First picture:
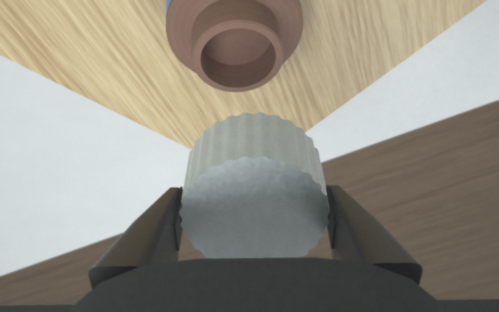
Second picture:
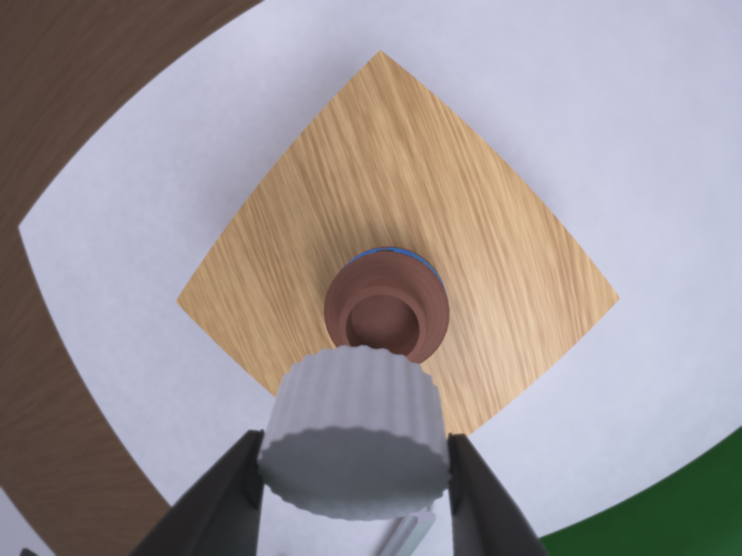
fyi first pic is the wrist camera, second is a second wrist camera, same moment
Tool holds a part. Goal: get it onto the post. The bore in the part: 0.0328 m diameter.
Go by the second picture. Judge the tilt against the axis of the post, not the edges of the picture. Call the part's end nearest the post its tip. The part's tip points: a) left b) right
a

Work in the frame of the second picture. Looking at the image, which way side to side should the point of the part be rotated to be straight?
Right

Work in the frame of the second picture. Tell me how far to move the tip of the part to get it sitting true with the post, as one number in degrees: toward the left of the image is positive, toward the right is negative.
-8.0°

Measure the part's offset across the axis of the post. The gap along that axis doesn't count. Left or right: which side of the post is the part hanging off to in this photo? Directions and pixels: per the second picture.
left

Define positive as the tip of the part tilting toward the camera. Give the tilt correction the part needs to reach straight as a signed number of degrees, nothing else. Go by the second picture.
-14.5

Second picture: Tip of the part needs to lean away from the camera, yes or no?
Yes

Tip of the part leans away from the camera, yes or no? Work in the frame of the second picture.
No

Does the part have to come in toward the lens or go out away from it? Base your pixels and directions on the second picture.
in
